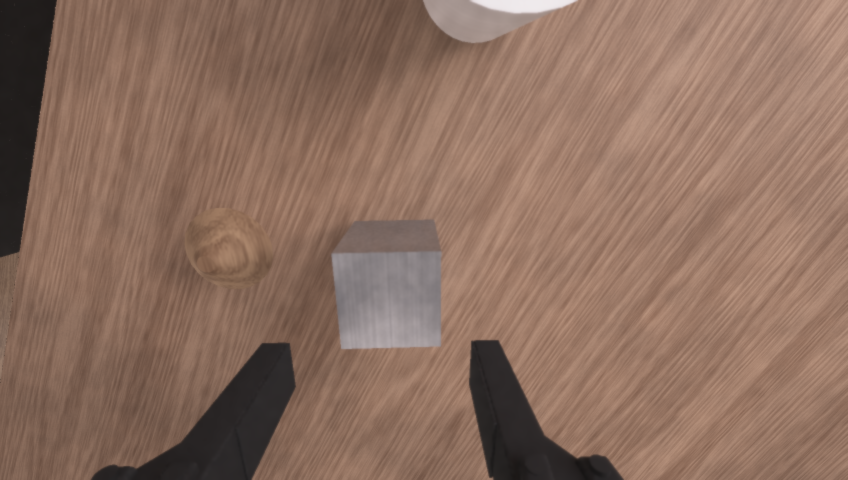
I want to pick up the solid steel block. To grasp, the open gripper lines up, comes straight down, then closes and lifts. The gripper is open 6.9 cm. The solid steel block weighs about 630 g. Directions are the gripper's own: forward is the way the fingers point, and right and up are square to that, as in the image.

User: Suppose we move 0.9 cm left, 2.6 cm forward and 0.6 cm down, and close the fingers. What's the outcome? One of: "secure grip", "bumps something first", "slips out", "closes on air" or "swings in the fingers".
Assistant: slips out

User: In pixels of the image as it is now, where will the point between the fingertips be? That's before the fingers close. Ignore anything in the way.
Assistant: (369, 338)
